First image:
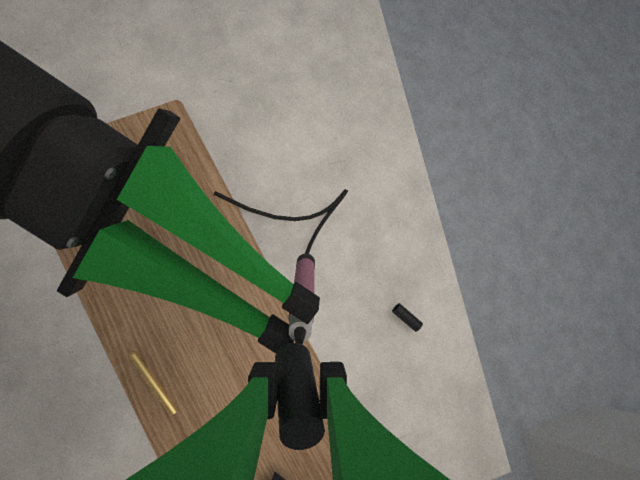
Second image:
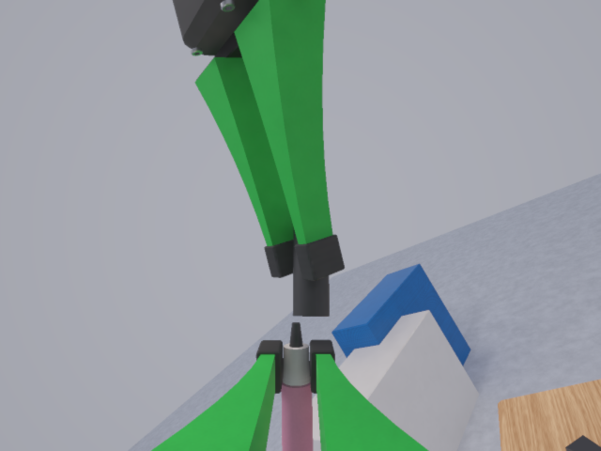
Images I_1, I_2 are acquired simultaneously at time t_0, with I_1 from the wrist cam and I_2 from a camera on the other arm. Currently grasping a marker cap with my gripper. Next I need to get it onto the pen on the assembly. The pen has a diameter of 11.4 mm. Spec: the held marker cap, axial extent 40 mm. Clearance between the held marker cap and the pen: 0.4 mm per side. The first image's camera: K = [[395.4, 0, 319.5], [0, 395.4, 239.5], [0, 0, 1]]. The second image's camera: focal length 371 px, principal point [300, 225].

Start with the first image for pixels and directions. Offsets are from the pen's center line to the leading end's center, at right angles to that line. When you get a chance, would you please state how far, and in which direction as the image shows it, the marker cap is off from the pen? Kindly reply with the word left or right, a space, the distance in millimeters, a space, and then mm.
left 2.2 mm
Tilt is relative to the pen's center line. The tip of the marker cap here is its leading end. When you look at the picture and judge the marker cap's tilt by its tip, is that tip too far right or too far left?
The tip is too far left.
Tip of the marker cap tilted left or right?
Left
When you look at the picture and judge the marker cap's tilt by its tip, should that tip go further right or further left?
The tip should go further right.
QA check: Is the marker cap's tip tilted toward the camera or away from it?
The tip is tilted 6° toward the camera.
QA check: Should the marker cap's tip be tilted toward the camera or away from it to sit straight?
The tip should be tilted 6° away from the camera.
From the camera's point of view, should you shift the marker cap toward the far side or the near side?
The near side
